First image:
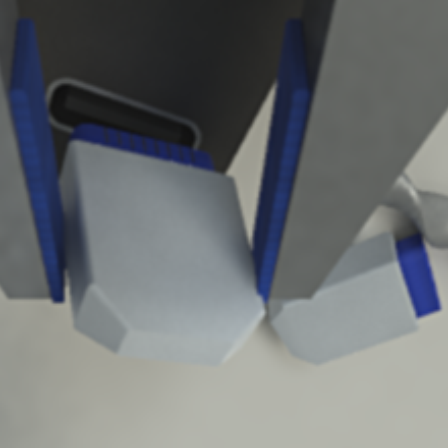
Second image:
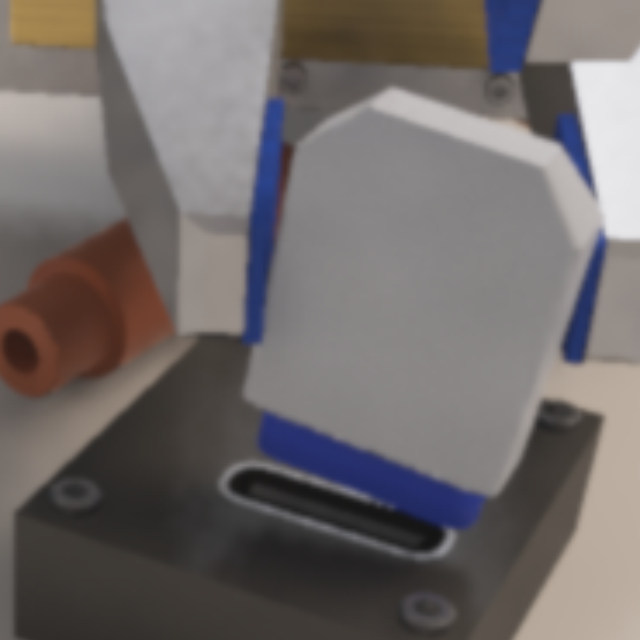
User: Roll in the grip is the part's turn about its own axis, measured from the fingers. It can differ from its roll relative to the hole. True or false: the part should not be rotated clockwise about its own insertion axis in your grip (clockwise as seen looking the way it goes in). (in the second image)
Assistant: True
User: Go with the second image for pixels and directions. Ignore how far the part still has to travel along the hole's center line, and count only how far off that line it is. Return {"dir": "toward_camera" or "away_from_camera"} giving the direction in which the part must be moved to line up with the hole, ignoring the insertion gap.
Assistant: {"dir": "away_from_camera"}
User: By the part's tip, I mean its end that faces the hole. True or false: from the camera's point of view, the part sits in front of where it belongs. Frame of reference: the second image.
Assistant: True
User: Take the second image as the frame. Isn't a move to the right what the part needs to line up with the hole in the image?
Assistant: No
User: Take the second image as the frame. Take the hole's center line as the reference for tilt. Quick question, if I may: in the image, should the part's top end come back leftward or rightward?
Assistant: It should come back 5.9° leftward.
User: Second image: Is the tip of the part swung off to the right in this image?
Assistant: No.
